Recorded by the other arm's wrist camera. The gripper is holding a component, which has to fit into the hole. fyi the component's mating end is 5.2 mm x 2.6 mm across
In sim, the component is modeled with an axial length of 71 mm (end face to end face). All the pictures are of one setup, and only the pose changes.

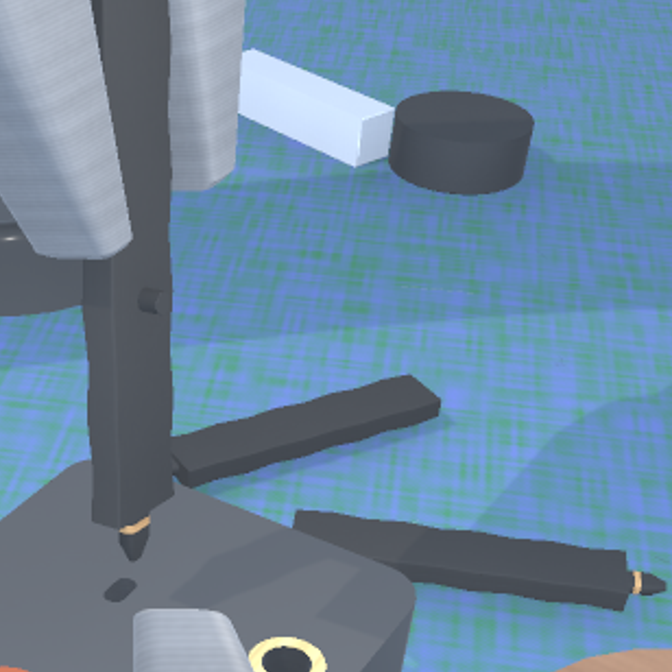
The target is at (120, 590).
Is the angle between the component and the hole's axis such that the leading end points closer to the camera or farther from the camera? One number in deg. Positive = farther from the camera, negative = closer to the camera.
-11
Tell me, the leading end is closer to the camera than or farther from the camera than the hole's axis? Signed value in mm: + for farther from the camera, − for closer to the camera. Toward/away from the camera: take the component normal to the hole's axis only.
-3
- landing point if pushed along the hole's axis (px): (134, 605)
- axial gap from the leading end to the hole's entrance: 8 mm

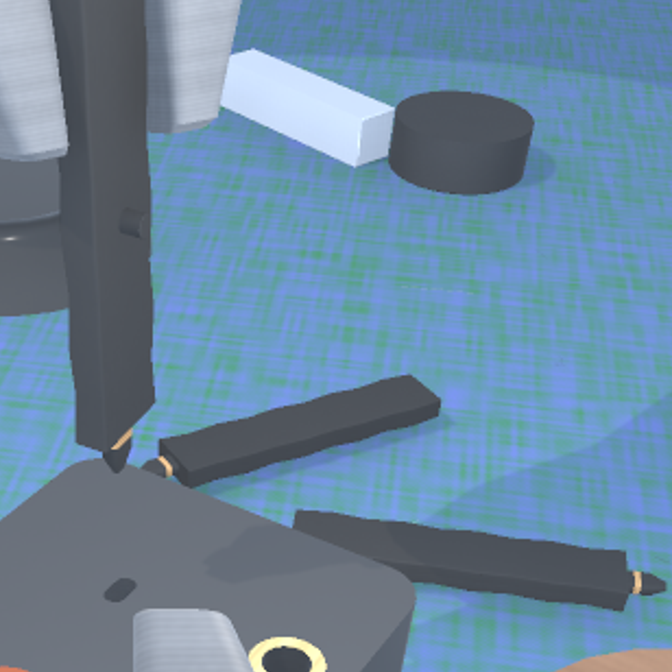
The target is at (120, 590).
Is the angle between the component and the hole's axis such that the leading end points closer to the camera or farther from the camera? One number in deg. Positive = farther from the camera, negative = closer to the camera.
3
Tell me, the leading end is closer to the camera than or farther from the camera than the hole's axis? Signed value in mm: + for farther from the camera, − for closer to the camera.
3
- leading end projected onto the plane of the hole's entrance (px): (118, 579)
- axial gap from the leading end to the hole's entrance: 19 mm

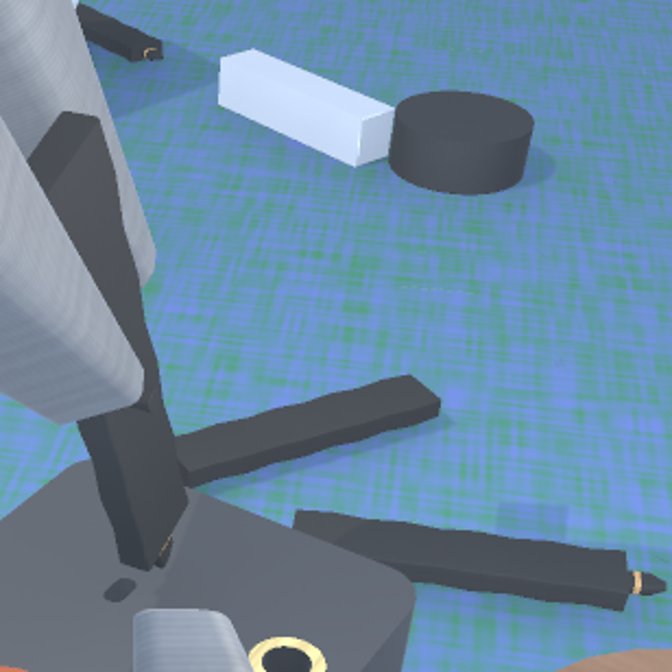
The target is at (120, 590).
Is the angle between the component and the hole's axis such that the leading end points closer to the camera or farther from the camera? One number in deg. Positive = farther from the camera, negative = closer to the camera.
16
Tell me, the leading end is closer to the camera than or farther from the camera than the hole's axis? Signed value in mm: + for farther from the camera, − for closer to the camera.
4
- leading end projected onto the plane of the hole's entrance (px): (162, 573)
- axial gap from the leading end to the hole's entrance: 2 mm

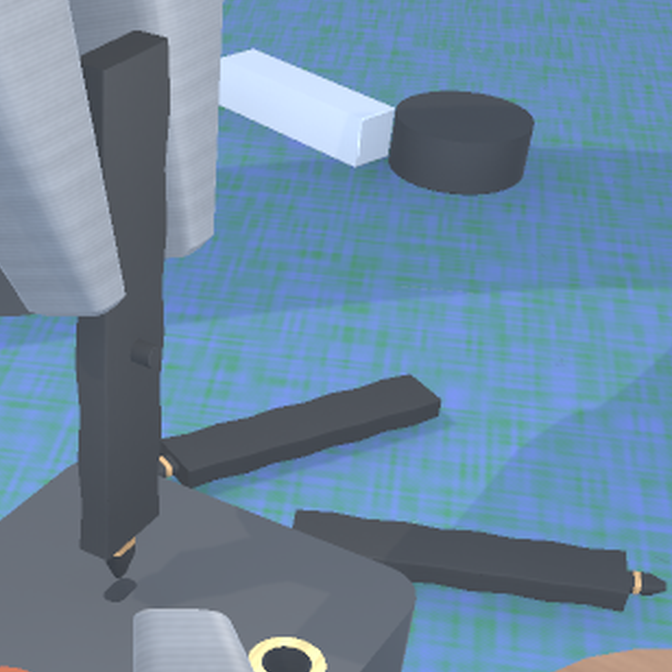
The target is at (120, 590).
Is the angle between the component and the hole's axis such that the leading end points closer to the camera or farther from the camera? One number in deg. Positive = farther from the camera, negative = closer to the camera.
0
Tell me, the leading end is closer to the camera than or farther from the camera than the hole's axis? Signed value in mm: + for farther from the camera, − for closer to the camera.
0
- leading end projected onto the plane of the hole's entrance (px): (120, 590)
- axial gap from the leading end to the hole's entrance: 3 mm

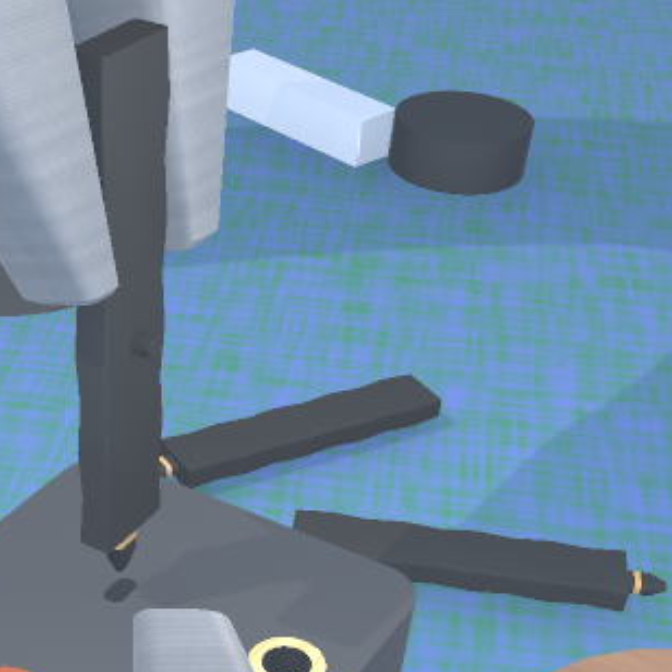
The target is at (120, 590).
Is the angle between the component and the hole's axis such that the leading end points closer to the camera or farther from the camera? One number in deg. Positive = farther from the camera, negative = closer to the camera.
0
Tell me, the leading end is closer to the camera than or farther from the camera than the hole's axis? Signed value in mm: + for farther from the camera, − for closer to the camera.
0
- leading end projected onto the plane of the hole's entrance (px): (121, 590)
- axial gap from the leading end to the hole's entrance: 4 mm

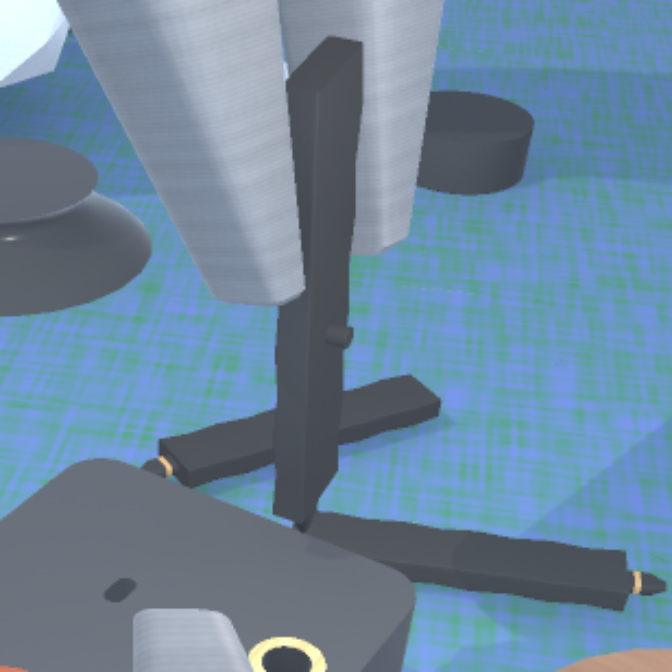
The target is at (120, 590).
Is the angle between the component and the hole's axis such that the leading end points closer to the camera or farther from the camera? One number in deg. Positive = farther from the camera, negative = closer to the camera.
8
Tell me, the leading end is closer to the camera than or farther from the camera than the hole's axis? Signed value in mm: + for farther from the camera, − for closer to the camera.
16
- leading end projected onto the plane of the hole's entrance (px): (303, 536)
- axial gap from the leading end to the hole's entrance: 1 mm
